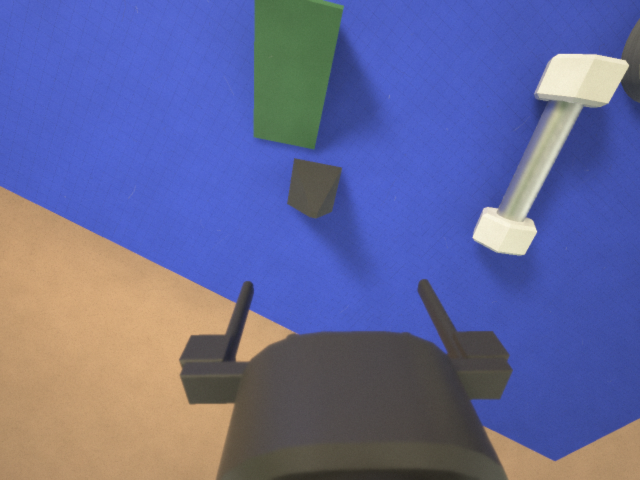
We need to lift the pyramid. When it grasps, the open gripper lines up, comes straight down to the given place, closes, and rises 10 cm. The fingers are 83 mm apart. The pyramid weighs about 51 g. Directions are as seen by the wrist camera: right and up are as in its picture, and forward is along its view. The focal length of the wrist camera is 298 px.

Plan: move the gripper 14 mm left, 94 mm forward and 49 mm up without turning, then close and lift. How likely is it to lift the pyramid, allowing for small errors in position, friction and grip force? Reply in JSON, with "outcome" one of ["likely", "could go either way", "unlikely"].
{"outcome": "likely"}

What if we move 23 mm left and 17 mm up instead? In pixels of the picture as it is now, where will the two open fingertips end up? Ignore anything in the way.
(209, 254) and (373, 253)

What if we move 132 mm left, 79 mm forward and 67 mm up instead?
(105, 184) and (213, 183)
